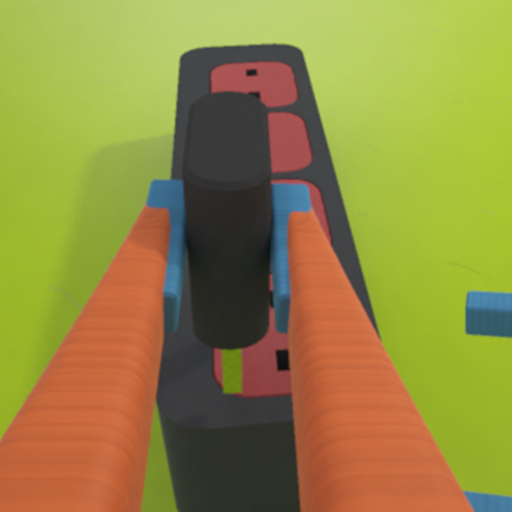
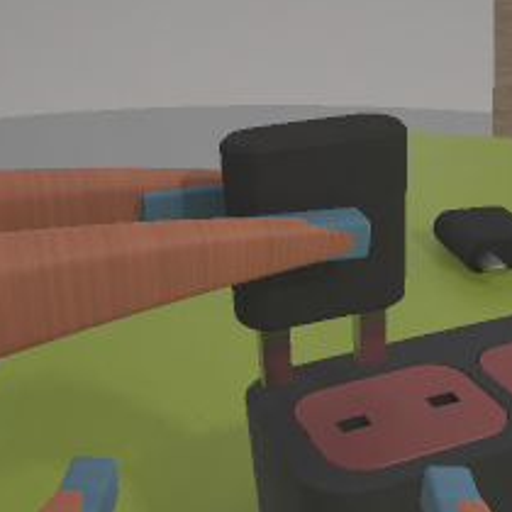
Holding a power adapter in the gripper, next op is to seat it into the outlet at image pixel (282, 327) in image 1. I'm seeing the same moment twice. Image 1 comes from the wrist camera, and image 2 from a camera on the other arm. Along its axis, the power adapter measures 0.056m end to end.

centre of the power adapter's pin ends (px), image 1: (233, 347)
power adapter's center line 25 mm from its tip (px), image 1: (231, 262)
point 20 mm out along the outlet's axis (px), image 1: (280, 265)
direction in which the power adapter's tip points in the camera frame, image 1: [-0.04, 0.82, 0.58]
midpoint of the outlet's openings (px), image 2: (399, 411)
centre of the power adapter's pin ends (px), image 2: (323, 372)
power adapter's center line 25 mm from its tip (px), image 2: (319, 270)
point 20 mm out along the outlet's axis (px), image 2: (398, 330)
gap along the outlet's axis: 7.2 mm
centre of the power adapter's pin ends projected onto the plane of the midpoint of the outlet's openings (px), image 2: (325, 399)
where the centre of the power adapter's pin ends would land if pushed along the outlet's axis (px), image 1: (235, 369)
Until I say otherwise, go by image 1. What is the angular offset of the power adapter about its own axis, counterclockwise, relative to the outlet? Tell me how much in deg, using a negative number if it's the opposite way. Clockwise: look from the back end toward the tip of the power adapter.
-2
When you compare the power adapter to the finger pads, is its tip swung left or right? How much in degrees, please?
3 degrees right
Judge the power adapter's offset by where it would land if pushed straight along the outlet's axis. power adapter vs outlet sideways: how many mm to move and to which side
12.0 mm, right
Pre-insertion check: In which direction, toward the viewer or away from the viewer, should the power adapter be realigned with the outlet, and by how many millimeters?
Away from the viewer, 12.7 mm
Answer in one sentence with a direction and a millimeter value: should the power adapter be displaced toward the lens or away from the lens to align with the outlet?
It should be displaced 12.7 mm away from the lens.
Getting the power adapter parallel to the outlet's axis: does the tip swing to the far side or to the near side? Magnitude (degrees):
0 degrees
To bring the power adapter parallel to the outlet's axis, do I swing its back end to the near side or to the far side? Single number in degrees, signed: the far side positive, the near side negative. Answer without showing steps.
0
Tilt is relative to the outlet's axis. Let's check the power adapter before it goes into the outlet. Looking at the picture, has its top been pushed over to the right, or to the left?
Right
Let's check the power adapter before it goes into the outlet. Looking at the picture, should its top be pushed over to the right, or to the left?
Left
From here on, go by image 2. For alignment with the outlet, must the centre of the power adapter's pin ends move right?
yes
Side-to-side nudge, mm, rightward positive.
16.4 mm
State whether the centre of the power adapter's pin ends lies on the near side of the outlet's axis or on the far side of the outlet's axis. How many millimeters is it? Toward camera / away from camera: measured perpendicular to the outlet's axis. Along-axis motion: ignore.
6.2 mm to the far side
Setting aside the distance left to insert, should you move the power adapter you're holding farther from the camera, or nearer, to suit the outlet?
Nearer
